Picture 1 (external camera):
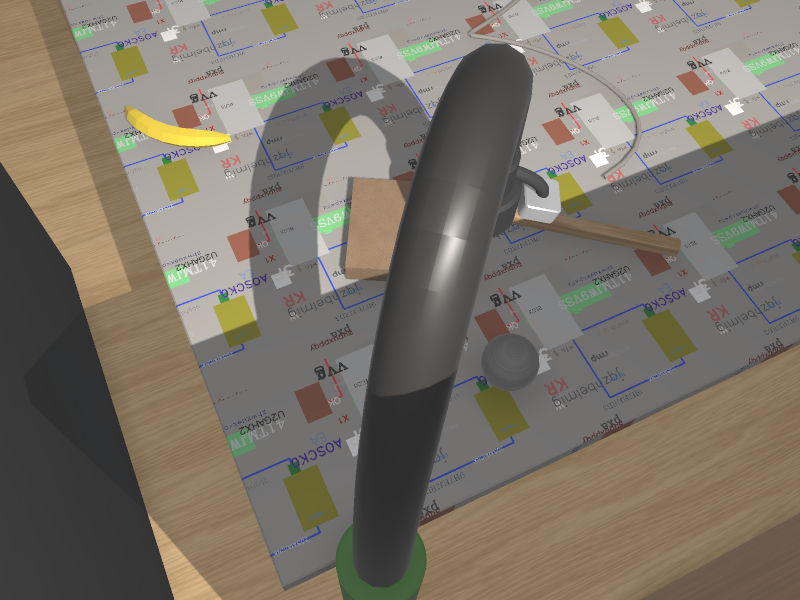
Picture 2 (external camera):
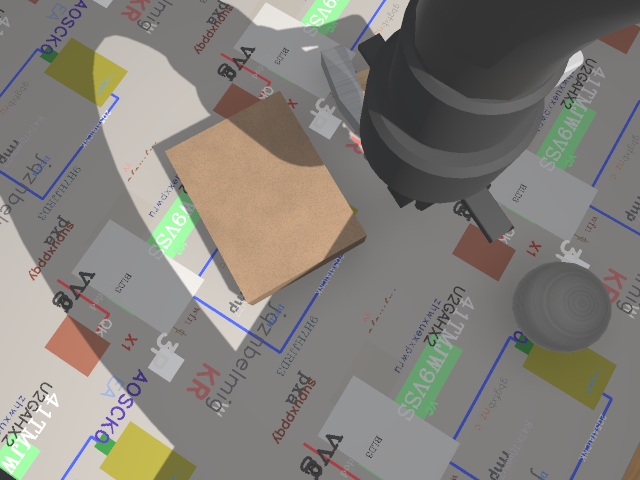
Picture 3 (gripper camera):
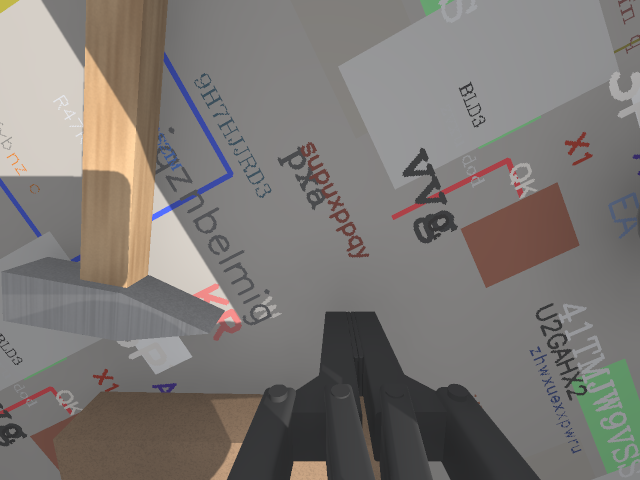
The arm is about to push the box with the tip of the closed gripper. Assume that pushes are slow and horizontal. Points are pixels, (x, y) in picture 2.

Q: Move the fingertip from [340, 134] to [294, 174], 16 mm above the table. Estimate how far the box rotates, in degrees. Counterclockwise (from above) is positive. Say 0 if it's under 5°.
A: 0
